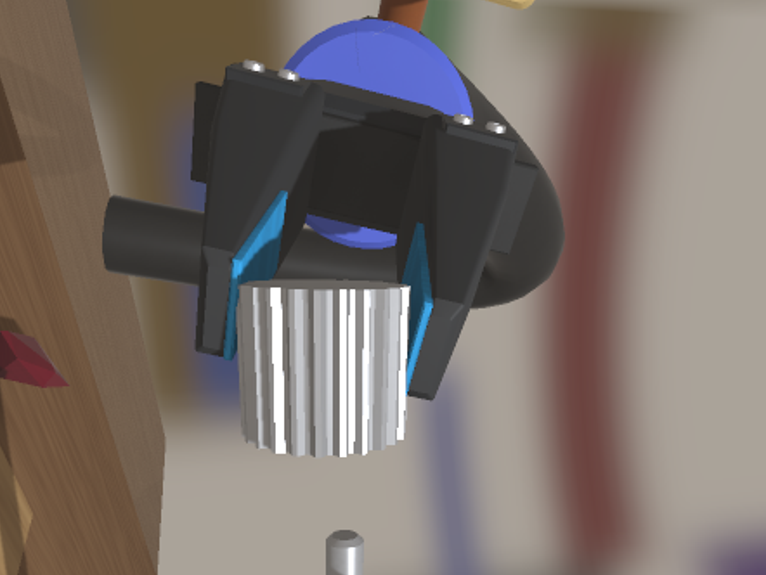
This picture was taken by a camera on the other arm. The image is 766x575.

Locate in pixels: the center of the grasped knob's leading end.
(324, 431)
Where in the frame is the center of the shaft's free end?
(344, 534)
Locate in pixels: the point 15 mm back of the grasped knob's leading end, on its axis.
(323, 323)
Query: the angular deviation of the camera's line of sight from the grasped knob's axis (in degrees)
73
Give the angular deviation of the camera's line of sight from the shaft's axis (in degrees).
67
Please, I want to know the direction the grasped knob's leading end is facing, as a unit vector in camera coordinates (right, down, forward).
[-0.02, 0.96, 0.29]
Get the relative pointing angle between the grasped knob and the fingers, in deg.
73
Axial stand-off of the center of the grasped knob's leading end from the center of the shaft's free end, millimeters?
15 mm
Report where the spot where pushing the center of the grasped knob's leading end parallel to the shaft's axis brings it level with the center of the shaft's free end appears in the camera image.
(324, 531)
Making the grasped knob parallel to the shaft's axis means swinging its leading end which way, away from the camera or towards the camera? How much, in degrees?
3° towards
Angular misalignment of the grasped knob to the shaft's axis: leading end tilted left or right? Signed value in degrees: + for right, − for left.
0
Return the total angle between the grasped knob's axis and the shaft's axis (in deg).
3
